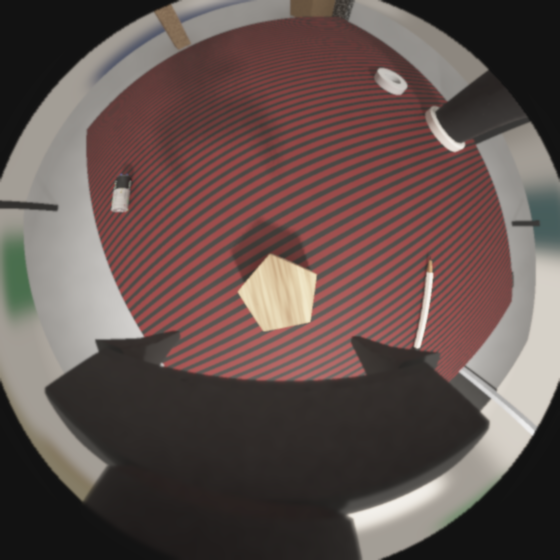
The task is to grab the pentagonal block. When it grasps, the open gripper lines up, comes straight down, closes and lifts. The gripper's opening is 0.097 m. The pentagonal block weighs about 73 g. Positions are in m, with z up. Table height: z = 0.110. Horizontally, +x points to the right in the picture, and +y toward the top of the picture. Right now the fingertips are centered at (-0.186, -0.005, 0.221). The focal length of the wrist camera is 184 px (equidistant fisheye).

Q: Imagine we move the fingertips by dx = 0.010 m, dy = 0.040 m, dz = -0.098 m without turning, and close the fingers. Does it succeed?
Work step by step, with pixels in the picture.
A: Open fingertips: (234, 257) and (329, 258)
Their height above the table: 0.013 m
Way in: clear.
The fingers overlap it by 0.020 m from their tips.
They meet a corner or a slope.
That's too steep for friction to hold.
Answer: No.
